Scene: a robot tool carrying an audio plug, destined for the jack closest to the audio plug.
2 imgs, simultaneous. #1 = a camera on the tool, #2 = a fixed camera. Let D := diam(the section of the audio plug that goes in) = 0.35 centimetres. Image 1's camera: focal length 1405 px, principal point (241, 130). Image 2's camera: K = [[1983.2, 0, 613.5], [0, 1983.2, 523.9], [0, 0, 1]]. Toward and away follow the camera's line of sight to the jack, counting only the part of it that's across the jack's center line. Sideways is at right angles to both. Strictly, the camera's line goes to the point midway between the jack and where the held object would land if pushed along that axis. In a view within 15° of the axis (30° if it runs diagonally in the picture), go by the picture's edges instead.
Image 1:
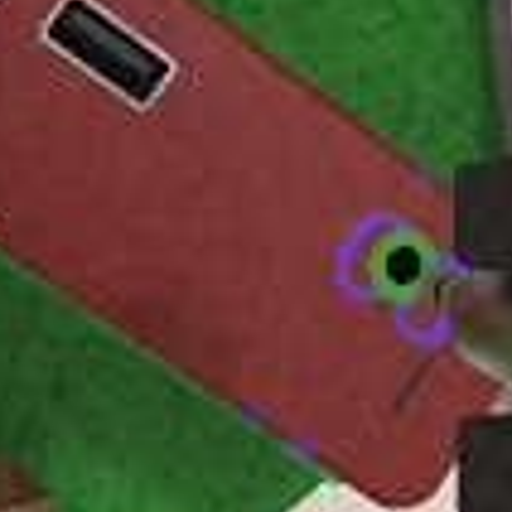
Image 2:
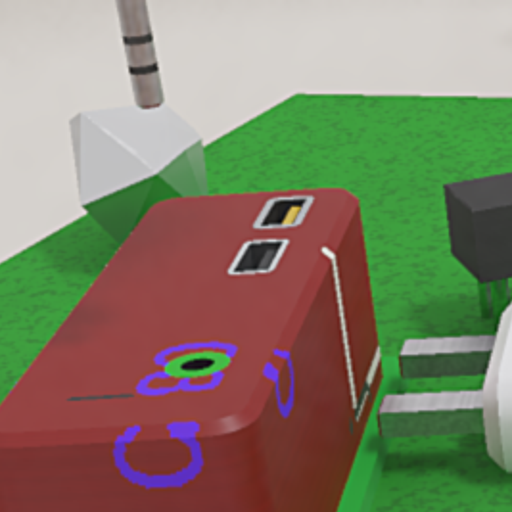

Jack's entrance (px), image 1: (403, 265)
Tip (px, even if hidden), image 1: (434, 284)
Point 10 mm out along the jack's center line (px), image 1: (438, 280)
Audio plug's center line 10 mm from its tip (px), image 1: (481, 306)
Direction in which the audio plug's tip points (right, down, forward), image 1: [-0.24, -0.06, 0.97]
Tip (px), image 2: (150, 106)
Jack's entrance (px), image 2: (197, 364)
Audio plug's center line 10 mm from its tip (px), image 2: (134, 22)
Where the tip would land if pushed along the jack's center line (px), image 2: (193, 339)
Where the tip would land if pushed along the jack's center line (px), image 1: (329, 239)
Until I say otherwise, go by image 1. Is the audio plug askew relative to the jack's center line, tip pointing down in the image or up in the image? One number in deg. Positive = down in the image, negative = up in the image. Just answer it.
0
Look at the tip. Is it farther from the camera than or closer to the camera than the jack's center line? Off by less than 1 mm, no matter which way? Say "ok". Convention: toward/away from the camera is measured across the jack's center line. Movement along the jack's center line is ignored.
Closer
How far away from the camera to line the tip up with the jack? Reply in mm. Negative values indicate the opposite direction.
+9.0
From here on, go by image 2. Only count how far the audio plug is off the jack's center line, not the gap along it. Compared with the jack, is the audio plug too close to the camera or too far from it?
Too far
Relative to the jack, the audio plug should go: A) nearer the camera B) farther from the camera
A
